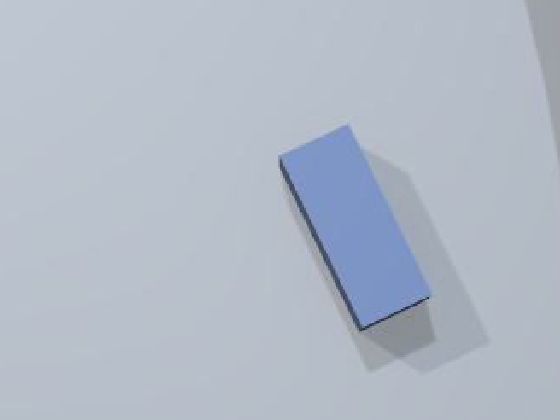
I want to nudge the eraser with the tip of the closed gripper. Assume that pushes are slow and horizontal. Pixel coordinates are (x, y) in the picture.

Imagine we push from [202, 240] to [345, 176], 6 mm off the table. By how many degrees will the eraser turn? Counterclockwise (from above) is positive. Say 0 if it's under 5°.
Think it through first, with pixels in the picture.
In the picture, it goes mostly right.
The center of mass is at [353, 229].
The push's line passes above the center of mass.
Pushing right, above the center of mass, turns it clockwise.
Answer: -41
